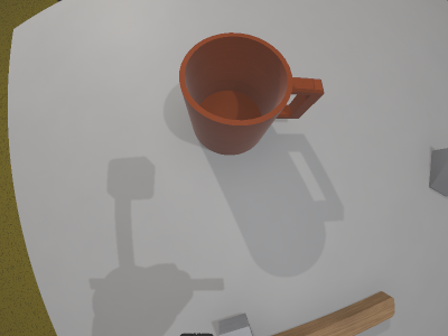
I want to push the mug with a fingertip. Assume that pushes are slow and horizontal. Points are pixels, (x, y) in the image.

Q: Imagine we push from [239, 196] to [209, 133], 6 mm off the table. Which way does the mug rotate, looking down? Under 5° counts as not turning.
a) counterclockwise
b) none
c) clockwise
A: c
